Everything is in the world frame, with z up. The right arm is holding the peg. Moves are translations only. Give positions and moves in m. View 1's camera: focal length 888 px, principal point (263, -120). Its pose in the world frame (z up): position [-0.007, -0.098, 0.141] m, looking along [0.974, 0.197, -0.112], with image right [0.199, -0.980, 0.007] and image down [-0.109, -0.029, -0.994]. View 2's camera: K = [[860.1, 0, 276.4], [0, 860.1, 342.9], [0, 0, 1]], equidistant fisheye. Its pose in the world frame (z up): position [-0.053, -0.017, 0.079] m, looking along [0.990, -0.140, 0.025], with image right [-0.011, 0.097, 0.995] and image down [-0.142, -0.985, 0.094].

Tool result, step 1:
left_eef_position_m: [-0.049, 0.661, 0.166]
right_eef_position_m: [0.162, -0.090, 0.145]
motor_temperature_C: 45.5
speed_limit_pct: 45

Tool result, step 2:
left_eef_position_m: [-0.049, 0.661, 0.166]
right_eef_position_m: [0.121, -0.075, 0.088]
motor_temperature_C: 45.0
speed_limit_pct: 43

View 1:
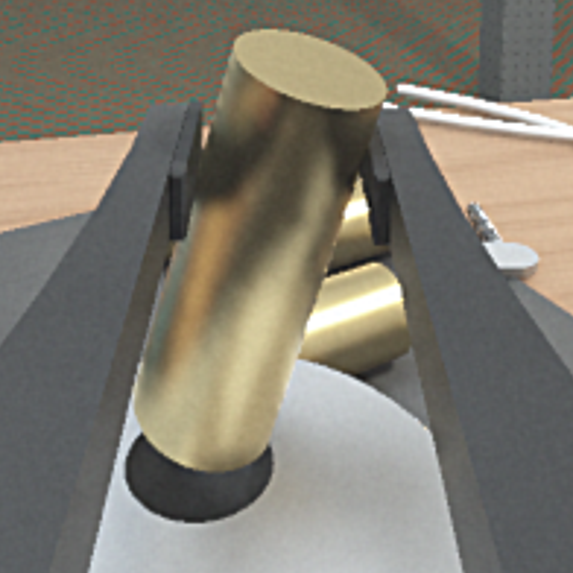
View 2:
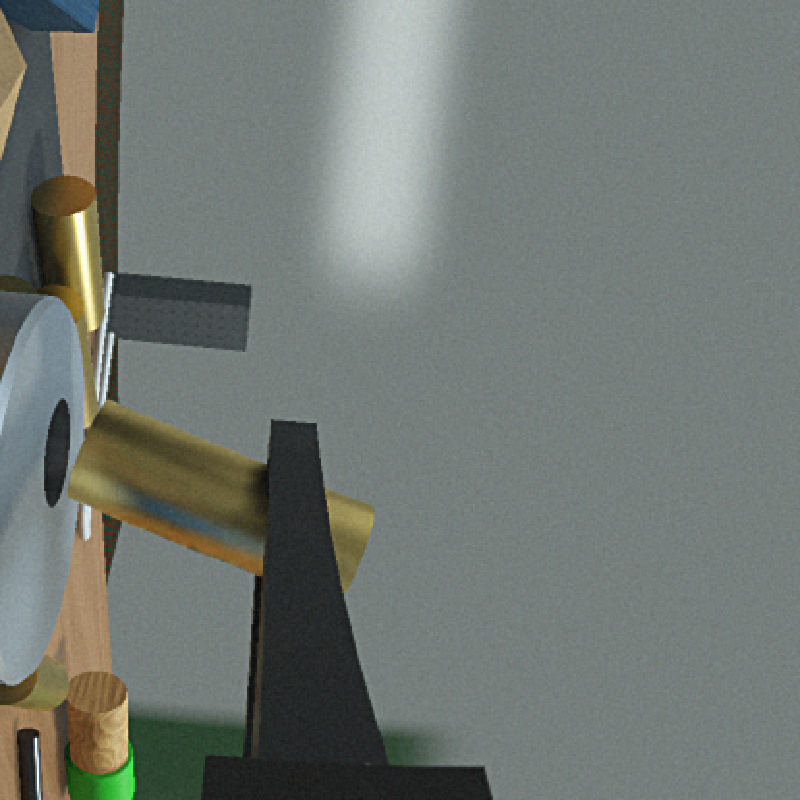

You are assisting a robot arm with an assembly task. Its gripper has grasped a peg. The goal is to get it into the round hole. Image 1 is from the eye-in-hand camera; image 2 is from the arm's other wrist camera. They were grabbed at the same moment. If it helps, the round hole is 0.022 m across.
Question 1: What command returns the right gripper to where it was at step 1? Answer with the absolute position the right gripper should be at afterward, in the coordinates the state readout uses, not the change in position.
[0.162, -0.090, 0.145]

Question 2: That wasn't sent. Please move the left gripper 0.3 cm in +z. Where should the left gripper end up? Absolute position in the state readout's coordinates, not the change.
[-0.049, 0.661, 0.169]
